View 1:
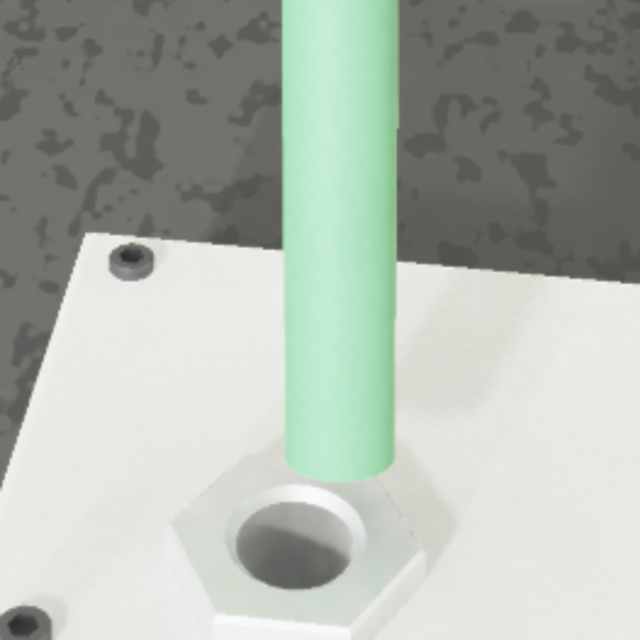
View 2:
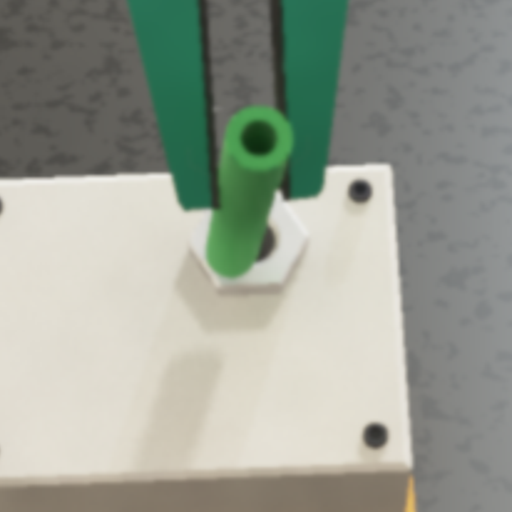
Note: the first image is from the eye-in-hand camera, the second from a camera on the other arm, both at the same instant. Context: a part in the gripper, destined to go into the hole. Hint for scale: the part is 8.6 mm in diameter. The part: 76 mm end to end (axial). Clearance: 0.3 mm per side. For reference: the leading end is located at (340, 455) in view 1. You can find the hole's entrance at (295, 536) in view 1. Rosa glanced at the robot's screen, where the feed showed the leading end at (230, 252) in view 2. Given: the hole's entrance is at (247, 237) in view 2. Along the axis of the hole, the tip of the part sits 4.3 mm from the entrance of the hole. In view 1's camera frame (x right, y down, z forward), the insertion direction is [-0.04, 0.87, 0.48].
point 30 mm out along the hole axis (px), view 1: (309, 226)
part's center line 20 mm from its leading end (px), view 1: (340, 214)
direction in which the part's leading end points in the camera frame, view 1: [0.00, 0.98, 0.22]
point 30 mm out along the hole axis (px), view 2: (243, 147)
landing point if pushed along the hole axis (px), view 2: (231, 263)
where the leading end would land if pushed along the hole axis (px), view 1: (337, 495)
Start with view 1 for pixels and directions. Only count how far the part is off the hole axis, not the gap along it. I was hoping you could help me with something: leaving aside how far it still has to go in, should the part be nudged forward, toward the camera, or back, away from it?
forward
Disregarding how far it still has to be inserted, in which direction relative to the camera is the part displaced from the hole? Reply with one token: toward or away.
away
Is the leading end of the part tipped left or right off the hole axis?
right
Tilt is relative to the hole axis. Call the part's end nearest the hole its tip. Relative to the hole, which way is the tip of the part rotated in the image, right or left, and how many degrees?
Right, 3 degrees
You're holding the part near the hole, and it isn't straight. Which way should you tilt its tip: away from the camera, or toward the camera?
away
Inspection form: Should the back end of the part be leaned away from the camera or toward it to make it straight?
The back end should be leaned 16° toward the camera.
